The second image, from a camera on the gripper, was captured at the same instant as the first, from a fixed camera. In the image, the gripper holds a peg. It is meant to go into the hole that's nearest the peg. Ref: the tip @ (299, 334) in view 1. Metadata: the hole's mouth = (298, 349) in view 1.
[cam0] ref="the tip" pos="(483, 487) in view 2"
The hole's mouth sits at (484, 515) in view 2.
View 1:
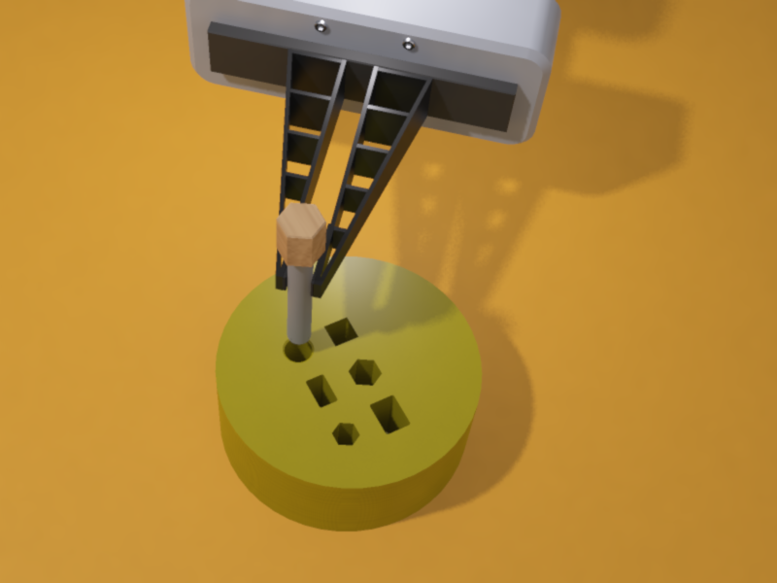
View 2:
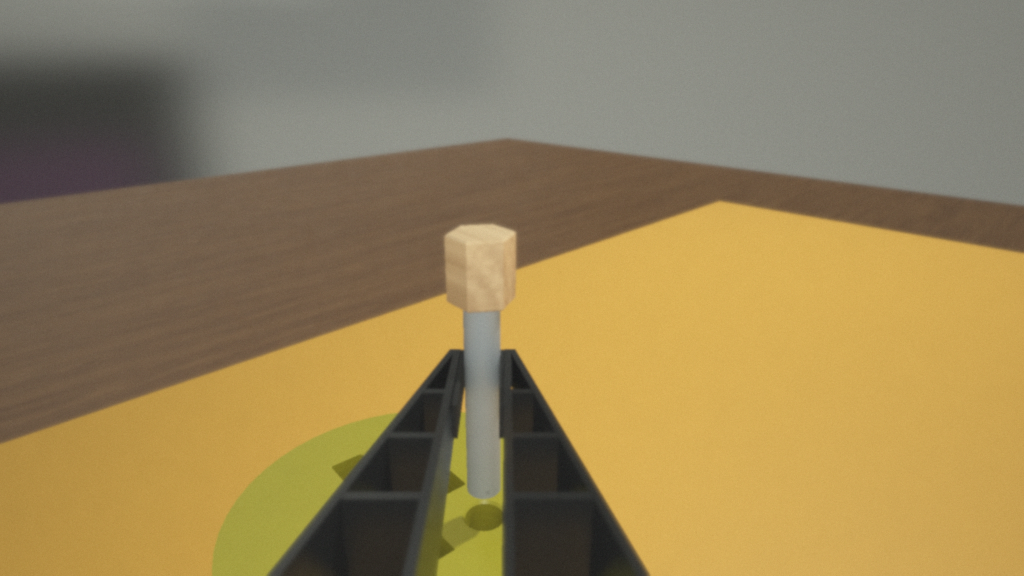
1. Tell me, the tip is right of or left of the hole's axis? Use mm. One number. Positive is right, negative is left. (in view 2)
0.0
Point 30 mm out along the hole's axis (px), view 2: (482, 421)
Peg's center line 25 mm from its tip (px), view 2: (482, 406)
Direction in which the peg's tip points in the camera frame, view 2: [0.00, 0.93, 0.36]
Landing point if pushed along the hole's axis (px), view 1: (298, 347)
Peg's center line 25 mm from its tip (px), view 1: (299, 297)
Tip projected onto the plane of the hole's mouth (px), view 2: (484, 517)
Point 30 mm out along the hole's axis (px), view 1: (299, 306)
